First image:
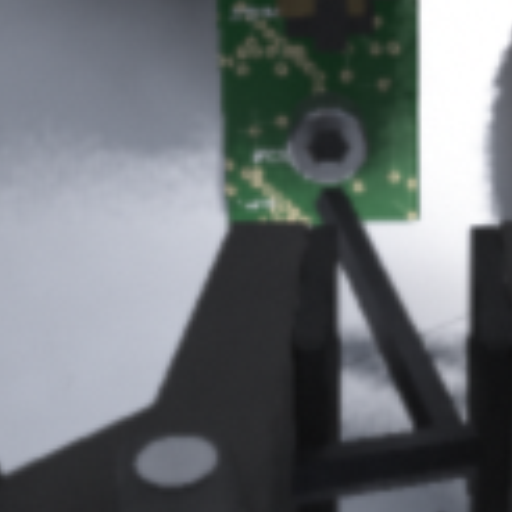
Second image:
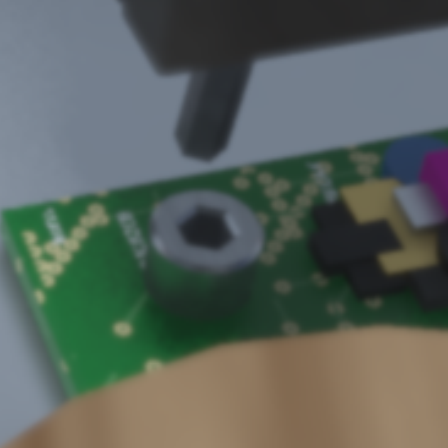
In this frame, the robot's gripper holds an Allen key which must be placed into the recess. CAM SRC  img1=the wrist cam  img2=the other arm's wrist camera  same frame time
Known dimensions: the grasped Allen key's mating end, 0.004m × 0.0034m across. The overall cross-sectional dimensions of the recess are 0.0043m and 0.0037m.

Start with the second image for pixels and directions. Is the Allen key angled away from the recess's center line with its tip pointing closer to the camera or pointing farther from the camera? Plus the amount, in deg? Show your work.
If it were straight, the Allen key would be seen about 46° from end-on
It's seen about 38° from end-on
Its tail end leans 46 - 38 = 8° closer to the camera, so its tip points farther from the camera
So: 8 deg farther
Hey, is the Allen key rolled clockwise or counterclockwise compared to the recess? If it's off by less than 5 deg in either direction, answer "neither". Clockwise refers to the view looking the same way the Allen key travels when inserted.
neither
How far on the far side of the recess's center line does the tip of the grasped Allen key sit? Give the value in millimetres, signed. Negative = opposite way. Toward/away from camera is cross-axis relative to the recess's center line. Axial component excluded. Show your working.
The second image: tip at [199, 143], recess at [207, 227]
The first image: tip at [331, 201], recess at [328, 148]
Let g be the gap along the axis, d the offset away from the second image's camera, and s the offset to the right in the second image
s ≈ -1.6 mm
In the second image it looks 5.9 mm out along the axis: 0.7 g + 0.72 d = 5.9
In the first image it looks 5.4 mm out along the axis: 0.4 g - 0.47 d - 0.79 s = 5.4
Solving: g = 9.3 mm, d = -0.9 mm
So: -0.9
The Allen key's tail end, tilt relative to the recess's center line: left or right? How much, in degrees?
4 deg right
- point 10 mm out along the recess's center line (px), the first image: [331, 187]
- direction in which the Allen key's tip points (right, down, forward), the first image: [-0.25, -0.33, 0.91]
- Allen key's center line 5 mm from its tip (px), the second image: [212, 100]
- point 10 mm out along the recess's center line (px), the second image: [224, 132]
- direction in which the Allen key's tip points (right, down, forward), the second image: [-0.05, 0.55, 0.83]
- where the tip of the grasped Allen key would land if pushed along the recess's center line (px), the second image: [184, 232]
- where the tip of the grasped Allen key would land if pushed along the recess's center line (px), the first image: [328, 163]
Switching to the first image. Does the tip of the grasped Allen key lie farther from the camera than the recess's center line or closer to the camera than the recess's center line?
farther
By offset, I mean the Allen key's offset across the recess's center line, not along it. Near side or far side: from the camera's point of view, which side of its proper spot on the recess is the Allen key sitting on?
Far side
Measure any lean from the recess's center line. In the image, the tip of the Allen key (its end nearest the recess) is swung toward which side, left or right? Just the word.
left
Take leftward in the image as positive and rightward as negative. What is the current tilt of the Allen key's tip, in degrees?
10°
